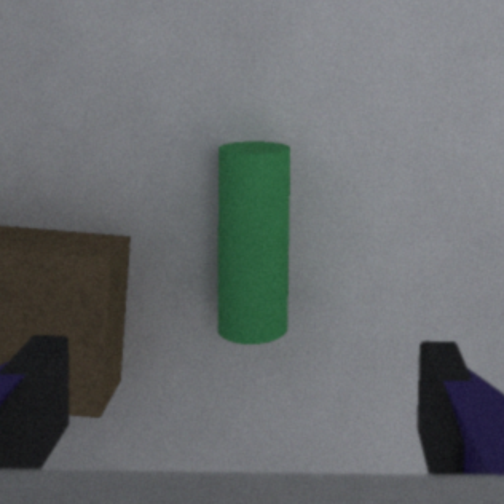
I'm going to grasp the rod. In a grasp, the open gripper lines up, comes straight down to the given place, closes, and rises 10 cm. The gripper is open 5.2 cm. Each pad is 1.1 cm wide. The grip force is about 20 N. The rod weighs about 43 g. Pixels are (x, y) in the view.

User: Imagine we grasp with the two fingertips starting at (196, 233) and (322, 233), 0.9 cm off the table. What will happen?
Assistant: It's held firmly, and lifts cleanly.
